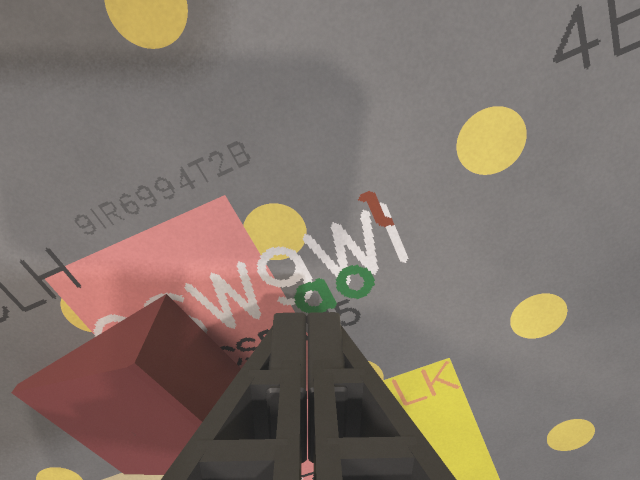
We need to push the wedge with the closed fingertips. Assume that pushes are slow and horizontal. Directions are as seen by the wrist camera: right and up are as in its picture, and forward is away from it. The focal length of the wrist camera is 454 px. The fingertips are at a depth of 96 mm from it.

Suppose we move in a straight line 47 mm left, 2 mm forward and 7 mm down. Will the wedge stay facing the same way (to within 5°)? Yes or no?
No

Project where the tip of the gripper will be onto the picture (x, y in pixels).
[91, 377]

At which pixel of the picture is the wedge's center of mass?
[155, 403]
